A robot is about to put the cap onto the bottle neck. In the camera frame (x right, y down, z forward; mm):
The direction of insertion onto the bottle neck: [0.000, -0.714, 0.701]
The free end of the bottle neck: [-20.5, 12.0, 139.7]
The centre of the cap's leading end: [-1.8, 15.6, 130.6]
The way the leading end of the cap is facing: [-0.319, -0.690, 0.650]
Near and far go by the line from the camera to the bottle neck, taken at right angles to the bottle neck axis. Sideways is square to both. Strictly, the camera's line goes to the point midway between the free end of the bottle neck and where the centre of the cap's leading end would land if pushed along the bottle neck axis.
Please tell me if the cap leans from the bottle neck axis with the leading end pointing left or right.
Left
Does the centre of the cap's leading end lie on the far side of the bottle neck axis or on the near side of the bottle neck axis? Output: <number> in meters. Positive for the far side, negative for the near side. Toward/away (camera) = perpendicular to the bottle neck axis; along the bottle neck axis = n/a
-0.0059
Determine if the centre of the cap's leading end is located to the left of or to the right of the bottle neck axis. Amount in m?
Right, 0.0183 m
